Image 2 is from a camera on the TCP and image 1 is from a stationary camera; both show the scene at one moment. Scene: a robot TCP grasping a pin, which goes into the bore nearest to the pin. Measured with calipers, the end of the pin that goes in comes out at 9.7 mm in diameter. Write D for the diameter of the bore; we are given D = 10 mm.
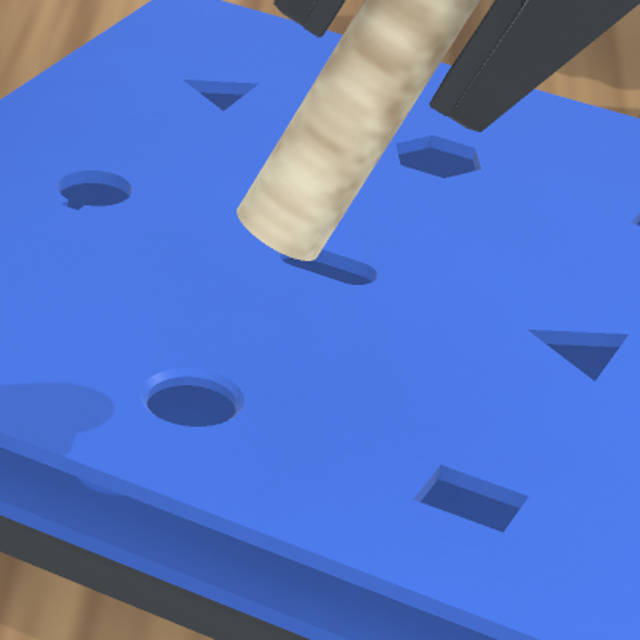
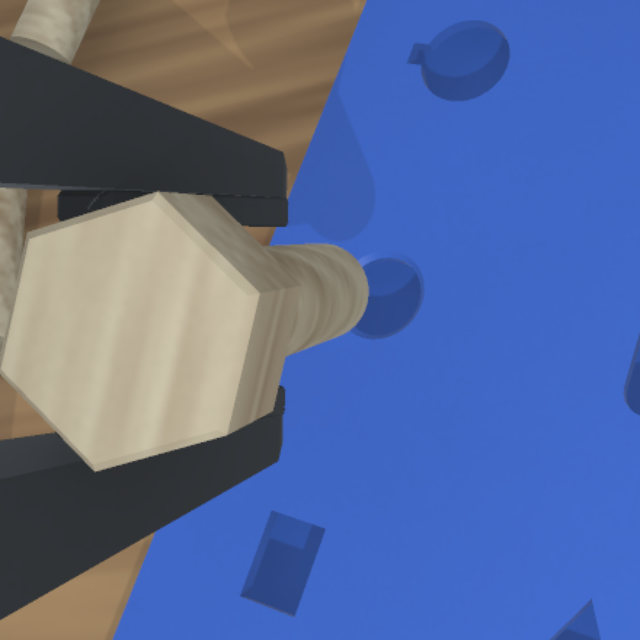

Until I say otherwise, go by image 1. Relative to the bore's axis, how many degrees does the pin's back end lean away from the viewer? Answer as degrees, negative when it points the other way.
7

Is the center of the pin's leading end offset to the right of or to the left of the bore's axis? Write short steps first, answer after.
Tip at (277, 232), bore at (192, 396)
Gap along the axis ≈ 20.4 mm
Pushed straight in, it lands at (260, 395)
Its miss has a component of 67.3 px to the right
Scale that way ≈ 9.2 px/mm
Offset = 67.3 / 9.2 = 7.3 mm
Answer: Right

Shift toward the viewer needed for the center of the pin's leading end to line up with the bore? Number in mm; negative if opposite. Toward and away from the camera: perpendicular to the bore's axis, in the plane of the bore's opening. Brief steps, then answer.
Image 1: tip at (277, 232), bore at (192, 396)
Image 2: tip at (321, 291), bore at (380, 294)
Let g be the gap along the axis, d the offset away from image 1's camera, and s the offset to the right in image 1
s ≈ 7.3 mm
In image 1 it looks 17.7 mm out along the axis: 0.83 g + 0.56 d - 0.01 s = 17.7
In image 2 it looks 4.6 mm out along the axis: 0.5 g - 0.57 d - 0.65 s = 4.6
Solving: g = 20.4 mm, d = 1.5 mm
Answer: 1.5

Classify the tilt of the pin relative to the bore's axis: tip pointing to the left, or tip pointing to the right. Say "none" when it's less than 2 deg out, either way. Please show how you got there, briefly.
Tip at (277, 232)
20 mm back along its center line: (376, 73)
If it were straight, that would be at (296, 56)
The difference has a component of 82.5 px to the right
At about 10.03 px/mm, that's 82.5 / 10.03 = 8.2 mm
Its back end leans asin(8.2 / 20) = 24° that way, so its tip points to the left
Answer: Left
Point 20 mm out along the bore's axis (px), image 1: (206, 236)
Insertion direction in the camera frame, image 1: [-0.07, 0.85, 0.52]
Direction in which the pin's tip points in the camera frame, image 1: [-0.48, 0.78, 0.39]
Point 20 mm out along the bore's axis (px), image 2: (307, 230)
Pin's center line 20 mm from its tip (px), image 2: (254, 305)
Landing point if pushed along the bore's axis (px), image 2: (395, 349)

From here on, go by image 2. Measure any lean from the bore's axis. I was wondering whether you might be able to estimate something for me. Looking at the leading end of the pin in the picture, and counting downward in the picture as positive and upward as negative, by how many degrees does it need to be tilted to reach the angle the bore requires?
+24°

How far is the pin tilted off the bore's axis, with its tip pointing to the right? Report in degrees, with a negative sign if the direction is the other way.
-8

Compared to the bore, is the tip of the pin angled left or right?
Left.
